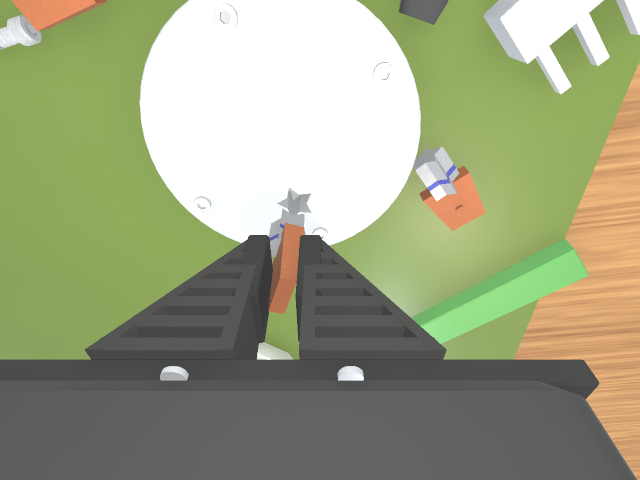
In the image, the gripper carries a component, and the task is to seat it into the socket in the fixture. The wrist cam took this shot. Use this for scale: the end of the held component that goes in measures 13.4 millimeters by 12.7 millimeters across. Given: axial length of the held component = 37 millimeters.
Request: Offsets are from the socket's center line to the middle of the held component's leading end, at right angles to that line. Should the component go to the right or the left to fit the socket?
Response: It should go to the right.

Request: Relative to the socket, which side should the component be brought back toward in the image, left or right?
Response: Right

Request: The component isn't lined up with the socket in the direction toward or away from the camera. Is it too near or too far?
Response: Too far

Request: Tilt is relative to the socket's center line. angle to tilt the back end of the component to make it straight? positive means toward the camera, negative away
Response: +2°
